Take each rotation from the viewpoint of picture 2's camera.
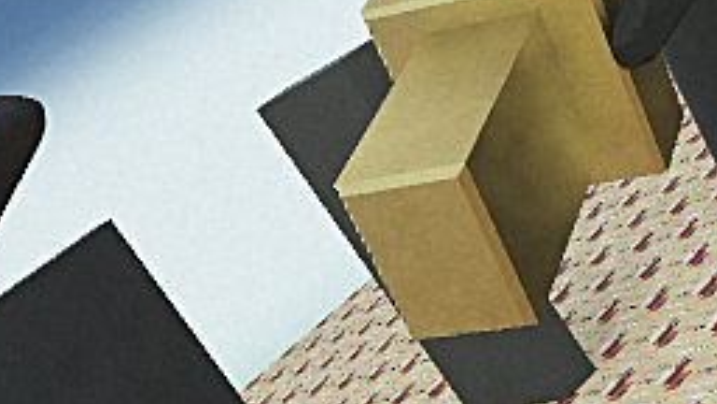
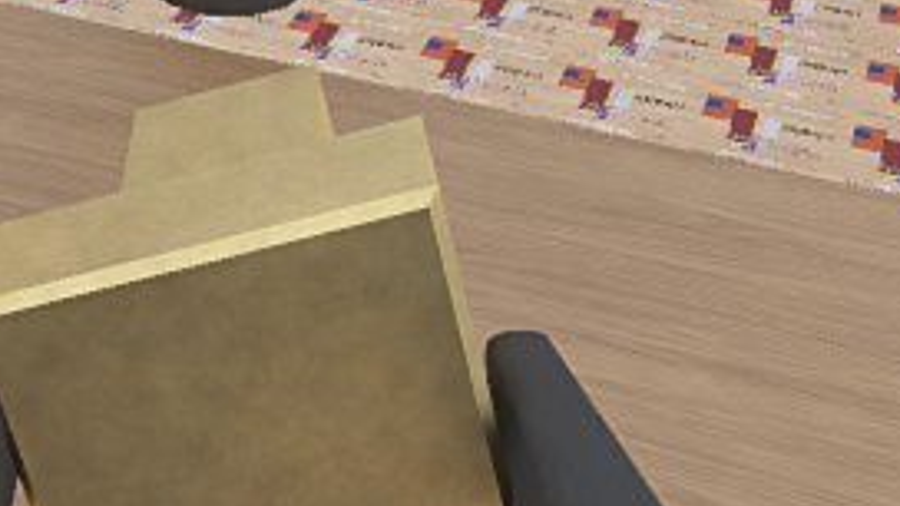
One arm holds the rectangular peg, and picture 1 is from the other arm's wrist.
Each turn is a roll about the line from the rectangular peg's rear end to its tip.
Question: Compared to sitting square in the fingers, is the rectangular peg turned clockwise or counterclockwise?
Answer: Counterclockwise
